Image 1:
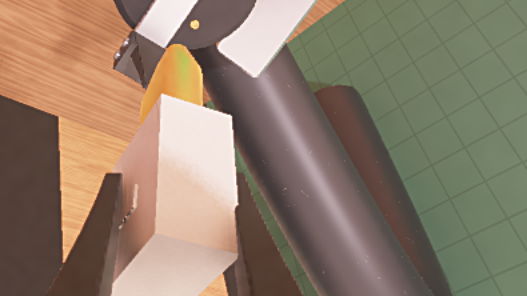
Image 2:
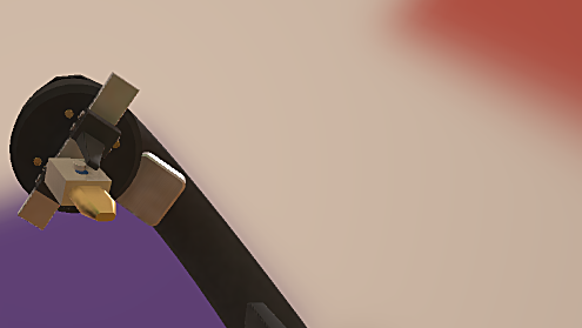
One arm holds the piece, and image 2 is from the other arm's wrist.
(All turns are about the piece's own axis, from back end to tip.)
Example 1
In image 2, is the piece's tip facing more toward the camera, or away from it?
toward

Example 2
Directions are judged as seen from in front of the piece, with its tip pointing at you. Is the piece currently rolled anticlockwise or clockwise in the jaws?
anticlockwise

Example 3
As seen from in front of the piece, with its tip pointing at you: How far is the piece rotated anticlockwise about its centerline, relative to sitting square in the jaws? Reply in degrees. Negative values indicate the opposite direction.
24
